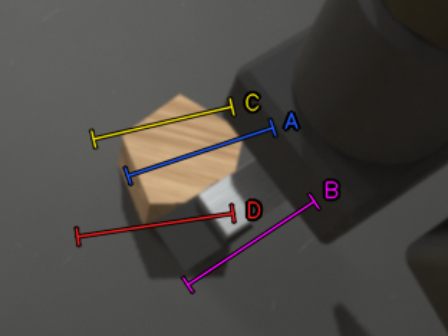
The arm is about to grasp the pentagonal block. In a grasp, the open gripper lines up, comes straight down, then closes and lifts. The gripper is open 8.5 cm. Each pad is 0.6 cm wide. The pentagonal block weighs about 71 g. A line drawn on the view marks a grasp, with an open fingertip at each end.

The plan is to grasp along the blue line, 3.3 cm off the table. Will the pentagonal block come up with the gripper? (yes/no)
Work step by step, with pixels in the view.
Open fingertips: [127, 175] and [272, 127]
Way in: clear.
The fingers overlap it by 1.0 cm from their tips.
Width at the pads: 6.1 cm
Once gripped, the pads press on it head-on.
Weight: about 71 g
Center of mass: [180, 167], 0.6 cm horizontally from the middle of where it's gripped
The pads can hold that.
Answer: yes
